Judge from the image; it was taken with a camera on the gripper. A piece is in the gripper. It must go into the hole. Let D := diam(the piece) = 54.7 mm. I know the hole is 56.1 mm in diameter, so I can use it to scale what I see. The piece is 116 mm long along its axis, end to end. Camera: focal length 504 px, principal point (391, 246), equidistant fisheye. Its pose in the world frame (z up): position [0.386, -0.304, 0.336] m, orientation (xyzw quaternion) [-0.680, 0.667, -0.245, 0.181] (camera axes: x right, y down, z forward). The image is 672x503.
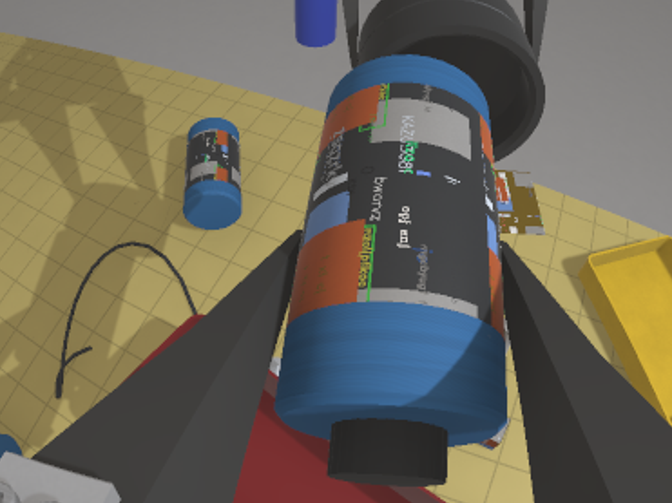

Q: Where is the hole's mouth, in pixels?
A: (451, 107)

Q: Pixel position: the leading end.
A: (408, 115)

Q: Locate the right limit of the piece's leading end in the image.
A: (482, 112)

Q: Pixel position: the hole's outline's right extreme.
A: (530, 102)

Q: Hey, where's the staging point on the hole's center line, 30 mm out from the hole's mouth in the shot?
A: (460, 169)

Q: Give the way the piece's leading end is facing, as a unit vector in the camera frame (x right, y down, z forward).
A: [0.06, -0.85, 0.53]

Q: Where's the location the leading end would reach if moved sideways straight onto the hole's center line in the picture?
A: (452, 113)

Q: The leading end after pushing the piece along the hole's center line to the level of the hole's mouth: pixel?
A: (407, 109)

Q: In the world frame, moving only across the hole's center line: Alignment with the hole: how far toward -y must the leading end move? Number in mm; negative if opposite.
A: 14.8

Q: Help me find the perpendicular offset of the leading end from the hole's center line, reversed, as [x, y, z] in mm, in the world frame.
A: [0.0, -14.8, 2.5]

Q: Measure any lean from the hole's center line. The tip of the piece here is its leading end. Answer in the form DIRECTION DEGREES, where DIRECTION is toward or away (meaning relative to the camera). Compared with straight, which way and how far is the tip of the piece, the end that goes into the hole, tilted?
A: toward 3

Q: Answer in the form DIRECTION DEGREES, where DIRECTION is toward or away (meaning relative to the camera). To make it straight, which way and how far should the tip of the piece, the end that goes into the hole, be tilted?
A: away 3

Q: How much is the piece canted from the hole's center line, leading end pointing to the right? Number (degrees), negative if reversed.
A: 4

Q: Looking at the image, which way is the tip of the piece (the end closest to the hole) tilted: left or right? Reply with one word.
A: right

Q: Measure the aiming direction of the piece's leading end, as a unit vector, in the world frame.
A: [1.00, -0.06, 0.06]
